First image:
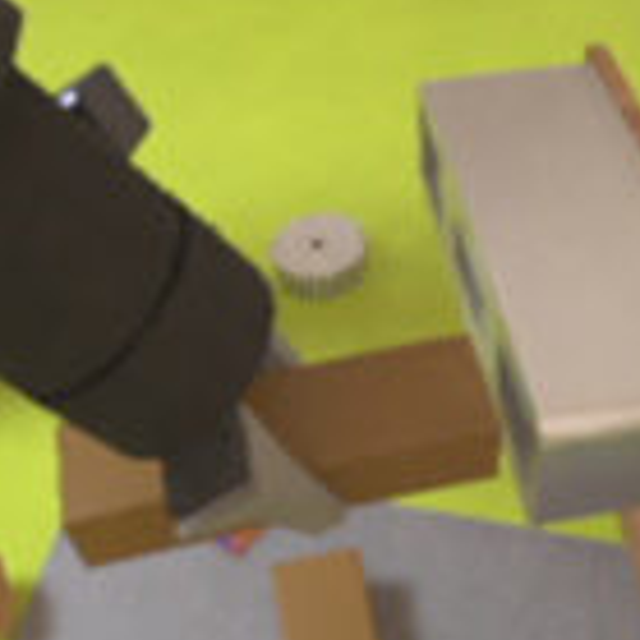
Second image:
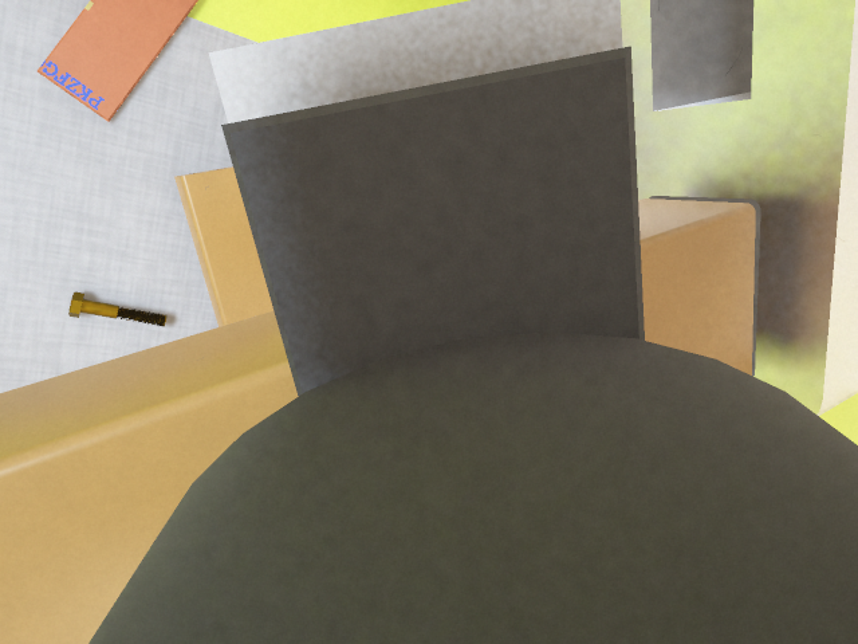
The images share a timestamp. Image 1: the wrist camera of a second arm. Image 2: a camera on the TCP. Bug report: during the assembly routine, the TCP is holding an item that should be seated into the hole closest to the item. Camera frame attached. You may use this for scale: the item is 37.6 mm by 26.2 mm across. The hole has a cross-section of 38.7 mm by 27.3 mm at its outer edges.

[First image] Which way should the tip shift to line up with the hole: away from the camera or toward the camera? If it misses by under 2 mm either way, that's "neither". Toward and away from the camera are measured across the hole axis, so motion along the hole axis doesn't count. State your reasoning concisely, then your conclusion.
The first image: tip at (484, 404), hole at (513, 415)
The second image: tip at (692, 291), hole at (698, 284)
Let g be the gap along the axis, d the offset away from the first image's camera, and s the offset downward in the first image
s ≈ -4.7 mm
In the first image it looks 7.9 mm out along the axis: 0.98 g + 0.18 d = 7.9
In the second image it looks 0.9 mm across the axis (down is positive): -0.9 d + 0.43 s = 0.9
Solving: g = 8.7 mm, d = -3.2 mm
Answer: Away

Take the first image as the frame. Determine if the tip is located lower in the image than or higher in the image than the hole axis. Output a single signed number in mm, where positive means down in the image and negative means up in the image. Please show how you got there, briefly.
Tip at (484, 404), hole at (513, 415)
Gap along the axis ≈ 8.6 mm
Pushed straight in, it lands at (512, 399)
Its miss has a component of 15.8 px up in the image
Scale that way ≈ 3.33 px/mm
Offset = 15.8 / 3.33 = 4.7 mm
Answer: -4.7

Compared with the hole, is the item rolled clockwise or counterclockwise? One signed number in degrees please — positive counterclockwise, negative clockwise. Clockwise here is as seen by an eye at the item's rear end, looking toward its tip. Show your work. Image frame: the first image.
Across its tip, its midline runs from (468, 357) to (500, 454)
Matched to the hole, that would run from (468, 357) to (500, 454)
So it's rolled about 0°
Answer: 0
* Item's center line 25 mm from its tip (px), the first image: (401, 421)
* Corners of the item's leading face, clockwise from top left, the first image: (468, 329), (501, 427), (499, 479), (468, 384)
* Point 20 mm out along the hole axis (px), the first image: (448, 427)
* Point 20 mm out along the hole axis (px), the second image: (632, 310)
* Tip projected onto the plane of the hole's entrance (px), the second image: (720, 280)

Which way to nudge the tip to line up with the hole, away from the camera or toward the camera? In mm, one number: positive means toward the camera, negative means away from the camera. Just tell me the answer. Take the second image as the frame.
-5.7

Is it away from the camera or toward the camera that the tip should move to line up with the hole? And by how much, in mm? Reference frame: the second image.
Away, 5.7 mm
